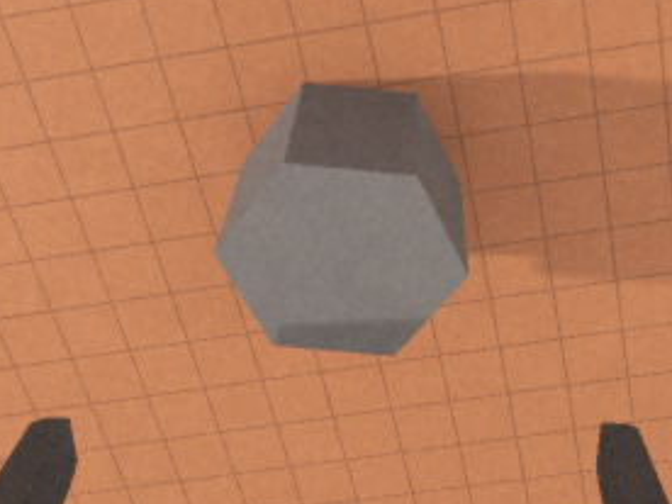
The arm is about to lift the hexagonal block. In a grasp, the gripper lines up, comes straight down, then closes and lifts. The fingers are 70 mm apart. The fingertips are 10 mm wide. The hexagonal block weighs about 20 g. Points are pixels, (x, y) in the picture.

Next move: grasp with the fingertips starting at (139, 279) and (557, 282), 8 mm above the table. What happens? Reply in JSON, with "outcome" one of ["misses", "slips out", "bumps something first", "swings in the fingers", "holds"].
{"outcome": "slips out"}
